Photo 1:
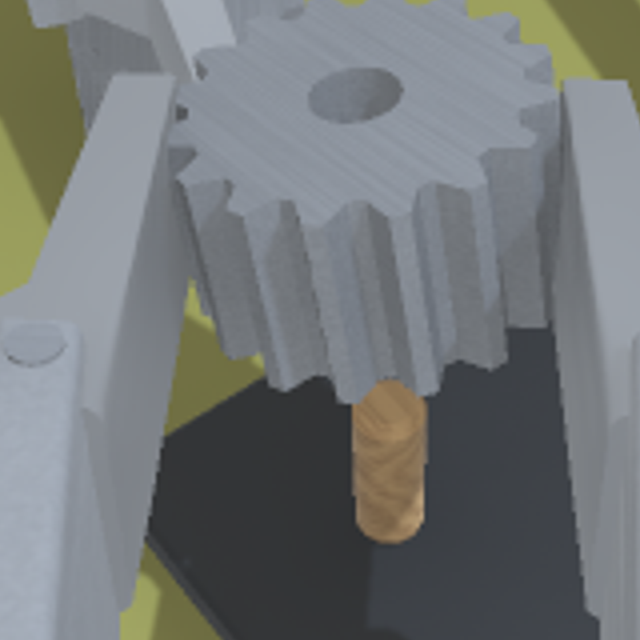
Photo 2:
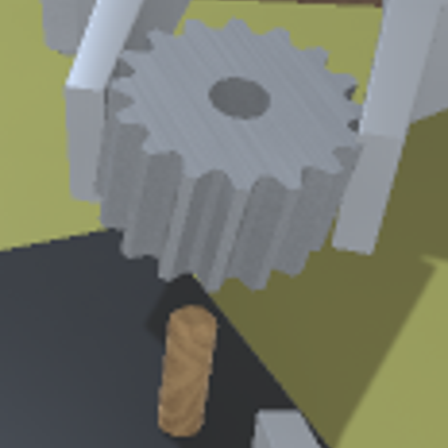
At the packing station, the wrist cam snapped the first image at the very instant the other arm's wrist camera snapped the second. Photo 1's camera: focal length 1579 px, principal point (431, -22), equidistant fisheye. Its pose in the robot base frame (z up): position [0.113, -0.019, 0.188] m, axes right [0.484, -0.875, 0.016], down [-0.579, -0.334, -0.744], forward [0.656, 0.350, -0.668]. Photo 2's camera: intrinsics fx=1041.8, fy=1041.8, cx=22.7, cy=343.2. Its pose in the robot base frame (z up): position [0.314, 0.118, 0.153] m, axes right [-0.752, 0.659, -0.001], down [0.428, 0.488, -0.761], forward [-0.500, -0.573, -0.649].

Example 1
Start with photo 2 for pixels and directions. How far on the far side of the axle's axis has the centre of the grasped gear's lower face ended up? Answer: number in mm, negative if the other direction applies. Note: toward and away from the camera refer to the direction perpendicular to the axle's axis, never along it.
-0.8

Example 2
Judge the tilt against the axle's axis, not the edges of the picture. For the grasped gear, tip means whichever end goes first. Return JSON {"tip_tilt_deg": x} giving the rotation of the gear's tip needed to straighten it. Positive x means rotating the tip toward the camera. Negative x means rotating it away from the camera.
{"tip_tilt_deg": 12.1}

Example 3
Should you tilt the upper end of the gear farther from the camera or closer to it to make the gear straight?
farther

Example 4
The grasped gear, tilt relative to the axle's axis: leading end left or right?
left

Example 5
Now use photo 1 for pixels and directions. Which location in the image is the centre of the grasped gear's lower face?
(384, 268)

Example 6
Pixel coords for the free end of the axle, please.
(388, 403)

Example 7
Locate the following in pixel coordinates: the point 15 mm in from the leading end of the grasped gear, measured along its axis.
(364, 150)

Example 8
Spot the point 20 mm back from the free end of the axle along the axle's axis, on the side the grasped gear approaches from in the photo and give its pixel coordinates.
(387, 298)

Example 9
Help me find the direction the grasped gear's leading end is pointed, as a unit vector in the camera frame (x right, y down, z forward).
[0.11, 0.85, 0.51]

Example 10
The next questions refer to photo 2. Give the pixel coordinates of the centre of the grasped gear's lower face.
(210, 202)

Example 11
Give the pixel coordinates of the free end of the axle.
(194, 315)

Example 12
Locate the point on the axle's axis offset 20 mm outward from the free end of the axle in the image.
(206, 221)

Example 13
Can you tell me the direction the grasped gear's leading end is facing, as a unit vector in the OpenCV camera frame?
[-0.05, 0.59, 0.80]

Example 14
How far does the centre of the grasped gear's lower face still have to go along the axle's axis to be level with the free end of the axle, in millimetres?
24.3 mm

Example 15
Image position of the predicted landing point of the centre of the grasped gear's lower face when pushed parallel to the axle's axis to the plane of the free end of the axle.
(194, 318)

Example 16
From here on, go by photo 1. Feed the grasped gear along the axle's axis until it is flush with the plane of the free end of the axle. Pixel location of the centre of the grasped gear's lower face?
(385, 397)

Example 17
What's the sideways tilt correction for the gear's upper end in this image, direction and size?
Right, 6.9°
